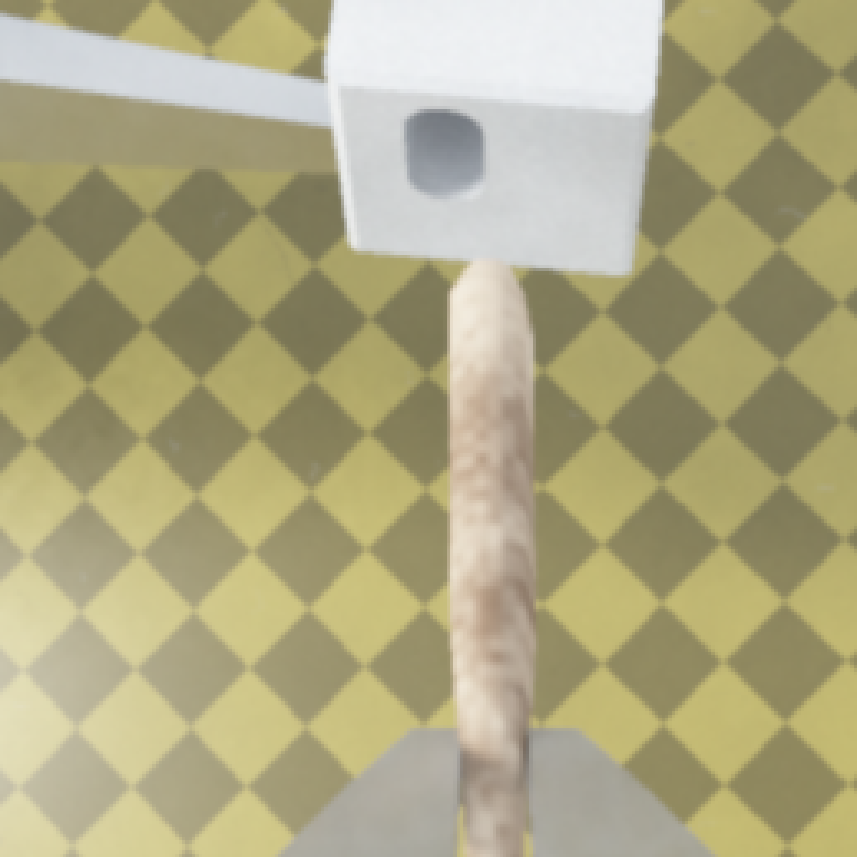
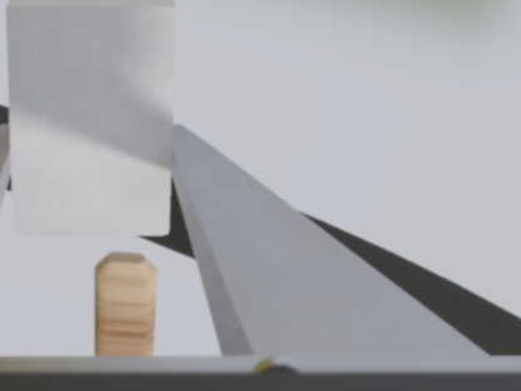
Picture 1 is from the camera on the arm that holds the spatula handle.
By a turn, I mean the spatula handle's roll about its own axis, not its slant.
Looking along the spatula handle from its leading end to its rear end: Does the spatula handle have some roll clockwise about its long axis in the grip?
yes
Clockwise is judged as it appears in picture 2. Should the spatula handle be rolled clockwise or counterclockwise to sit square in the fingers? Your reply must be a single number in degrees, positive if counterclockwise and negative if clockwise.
6
